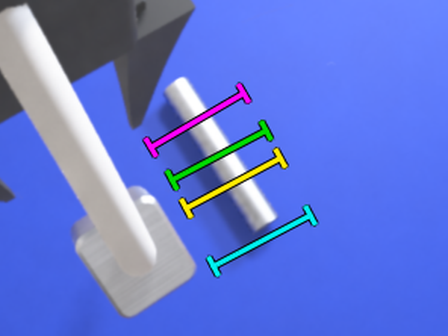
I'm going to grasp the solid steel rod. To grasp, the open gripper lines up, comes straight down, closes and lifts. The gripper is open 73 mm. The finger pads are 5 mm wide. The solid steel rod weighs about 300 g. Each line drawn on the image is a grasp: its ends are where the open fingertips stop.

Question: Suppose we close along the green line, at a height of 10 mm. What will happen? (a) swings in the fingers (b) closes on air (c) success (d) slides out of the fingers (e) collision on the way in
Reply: c
